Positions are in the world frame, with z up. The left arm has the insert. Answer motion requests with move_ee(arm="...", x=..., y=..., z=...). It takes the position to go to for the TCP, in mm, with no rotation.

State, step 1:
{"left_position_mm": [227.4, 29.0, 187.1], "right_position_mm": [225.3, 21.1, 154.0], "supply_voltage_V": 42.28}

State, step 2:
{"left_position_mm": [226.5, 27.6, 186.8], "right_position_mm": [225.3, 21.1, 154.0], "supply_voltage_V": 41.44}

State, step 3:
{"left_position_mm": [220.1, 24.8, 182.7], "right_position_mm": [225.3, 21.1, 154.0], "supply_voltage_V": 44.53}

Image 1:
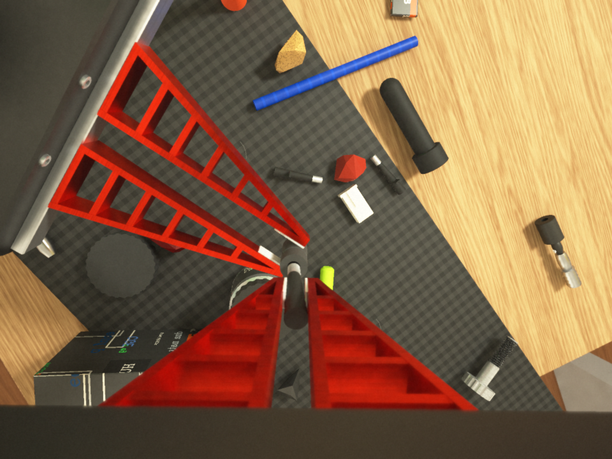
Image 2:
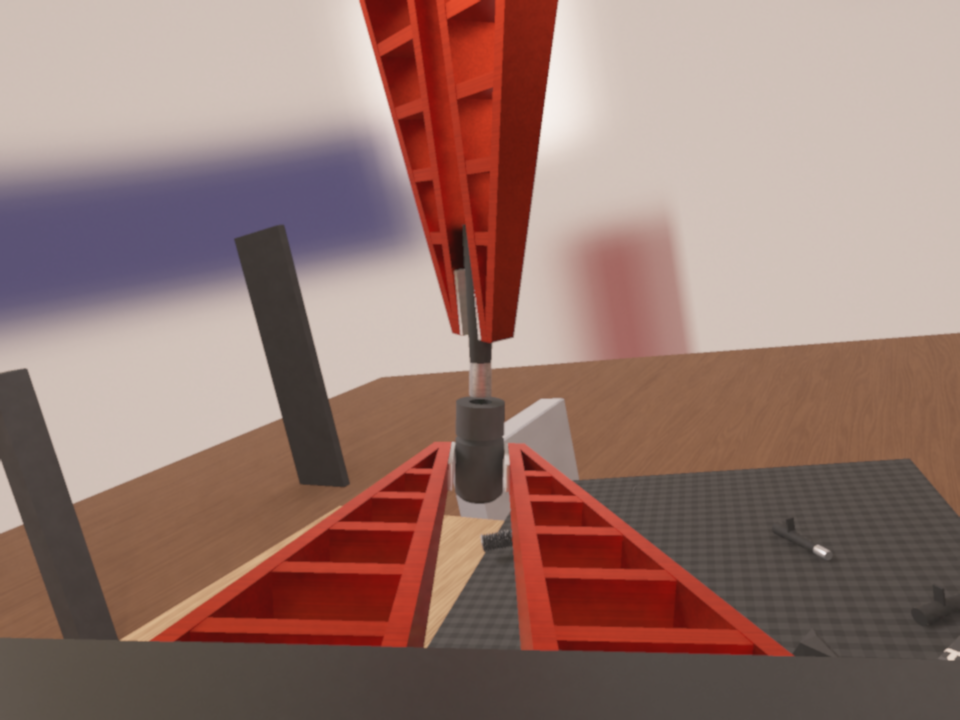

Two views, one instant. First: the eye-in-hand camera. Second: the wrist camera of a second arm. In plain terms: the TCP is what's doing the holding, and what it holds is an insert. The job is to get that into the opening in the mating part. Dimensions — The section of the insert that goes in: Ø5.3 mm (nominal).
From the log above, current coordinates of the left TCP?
[220.1, 24.8, 182.7]
